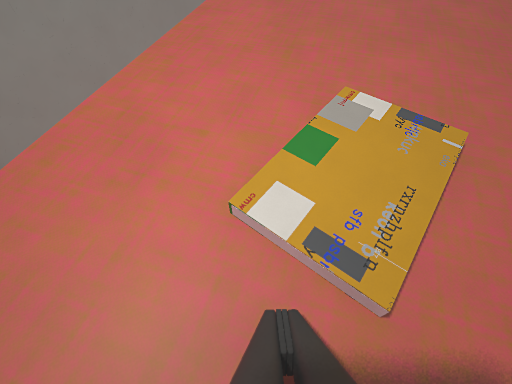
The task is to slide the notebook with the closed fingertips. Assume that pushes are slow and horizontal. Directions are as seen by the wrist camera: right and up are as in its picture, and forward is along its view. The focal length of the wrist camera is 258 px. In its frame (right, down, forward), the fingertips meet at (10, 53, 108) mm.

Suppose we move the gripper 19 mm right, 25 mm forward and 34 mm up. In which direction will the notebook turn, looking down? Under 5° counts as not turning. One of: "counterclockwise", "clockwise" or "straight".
straight

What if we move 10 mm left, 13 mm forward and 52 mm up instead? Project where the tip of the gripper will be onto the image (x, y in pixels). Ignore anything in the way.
(257, 193)

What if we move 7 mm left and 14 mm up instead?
(264, 286)
